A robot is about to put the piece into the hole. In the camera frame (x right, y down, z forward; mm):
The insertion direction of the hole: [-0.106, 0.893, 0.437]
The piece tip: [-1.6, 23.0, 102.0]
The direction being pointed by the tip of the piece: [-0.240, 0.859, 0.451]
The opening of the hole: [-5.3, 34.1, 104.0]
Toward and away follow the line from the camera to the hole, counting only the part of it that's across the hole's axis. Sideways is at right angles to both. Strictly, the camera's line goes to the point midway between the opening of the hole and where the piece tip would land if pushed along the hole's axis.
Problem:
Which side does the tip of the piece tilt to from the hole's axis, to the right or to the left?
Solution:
left
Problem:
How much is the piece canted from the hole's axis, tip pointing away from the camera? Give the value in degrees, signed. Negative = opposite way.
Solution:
1
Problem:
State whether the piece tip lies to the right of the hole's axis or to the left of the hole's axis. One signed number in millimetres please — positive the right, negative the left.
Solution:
2
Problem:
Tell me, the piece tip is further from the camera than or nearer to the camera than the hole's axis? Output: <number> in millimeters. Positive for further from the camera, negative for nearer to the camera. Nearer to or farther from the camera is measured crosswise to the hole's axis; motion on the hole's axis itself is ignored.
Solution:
3
